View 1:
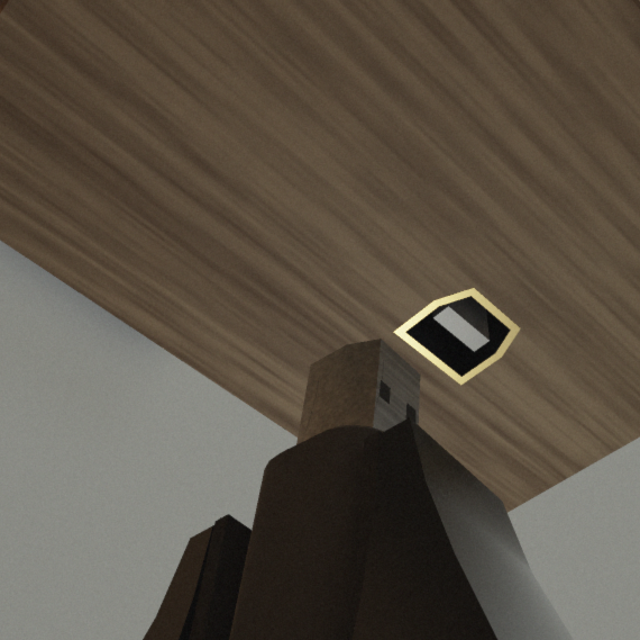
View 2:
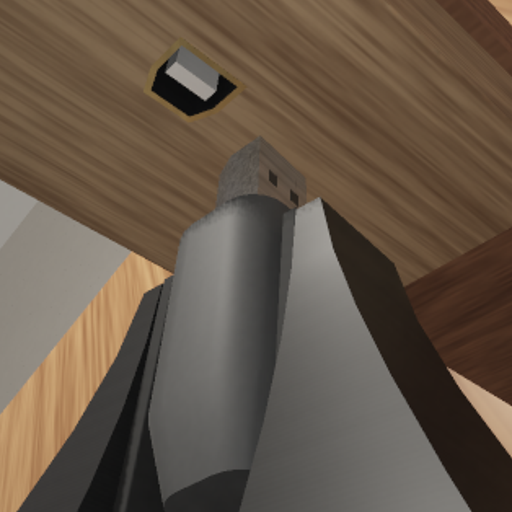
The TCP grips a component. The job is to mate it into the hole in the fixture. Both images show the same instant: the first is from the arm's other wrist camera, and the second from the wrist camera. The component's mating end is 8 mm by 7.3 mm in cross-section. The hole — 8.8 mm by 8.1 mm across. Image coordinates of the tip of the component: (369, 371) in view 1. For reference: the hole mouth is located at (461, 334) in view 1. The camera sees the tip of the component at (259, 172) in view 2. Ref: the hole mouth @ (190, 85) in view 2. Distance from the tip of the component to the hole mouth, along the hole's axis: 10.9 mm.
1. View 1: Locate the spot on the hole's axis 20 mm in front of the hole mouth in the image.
(472, 482)

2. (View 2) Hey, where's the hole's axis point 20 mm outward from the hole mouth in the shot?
(162, 203)

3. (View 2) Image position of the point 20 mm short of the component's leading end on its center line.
(253, 311)

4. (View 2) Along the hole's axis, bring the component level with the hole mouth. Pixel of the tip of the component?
(264, 112)

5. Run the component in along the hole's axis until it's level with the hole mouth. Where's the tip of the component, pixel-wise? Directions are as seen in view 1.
(374, 299)

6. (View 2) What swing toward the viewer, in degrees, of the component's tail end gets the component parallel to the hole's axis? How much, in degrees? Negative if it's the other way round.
-6

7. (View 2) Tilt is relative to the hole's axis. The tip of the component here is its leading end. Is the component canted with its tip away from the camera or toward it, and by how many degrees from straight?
Tip away from the camera, 6°

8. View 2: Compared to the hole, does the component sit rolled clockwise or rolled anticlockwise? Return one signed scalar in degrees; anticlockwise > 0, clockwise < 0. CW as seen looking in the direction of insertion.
-7

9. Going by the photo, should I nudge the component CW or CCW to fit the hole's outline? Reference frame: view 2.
Nudge it 7° CCW.

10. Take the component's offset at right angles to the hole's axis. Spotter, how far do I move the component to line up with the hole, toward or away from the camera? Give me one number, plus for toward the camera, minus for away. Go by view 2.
+2.5 mm

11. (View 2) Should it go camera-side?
Yes.

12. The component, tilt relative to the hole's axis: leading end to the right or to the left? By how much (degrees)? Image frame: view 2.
1° left

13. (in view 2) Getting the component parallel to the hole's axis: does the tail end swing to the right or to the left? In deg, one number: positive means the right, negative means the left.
-1

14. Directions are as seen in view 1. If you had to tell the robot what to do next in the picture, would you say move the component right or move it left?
I'd say move it right.

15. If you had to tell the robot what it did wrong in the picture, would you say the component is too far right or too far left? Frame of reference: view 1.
I'd say it's too far left.
